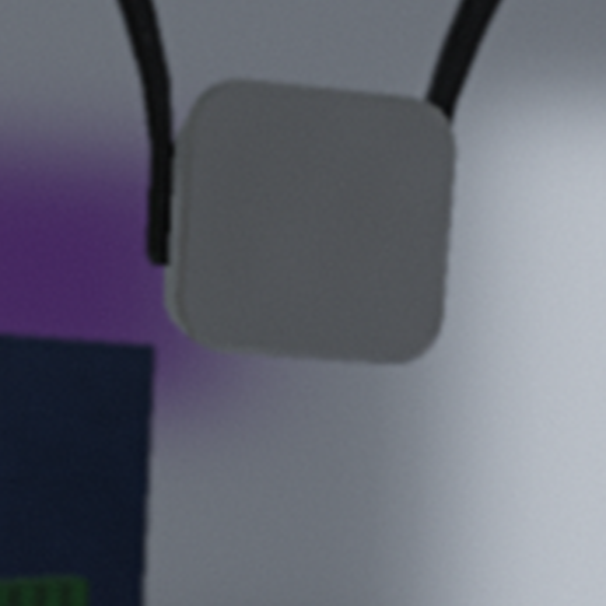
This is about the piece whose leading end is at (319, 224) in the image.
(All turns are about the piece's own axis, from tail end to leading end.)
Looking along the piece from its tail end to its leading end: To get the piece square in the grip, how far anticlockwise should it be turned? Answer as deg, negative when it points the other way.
-1
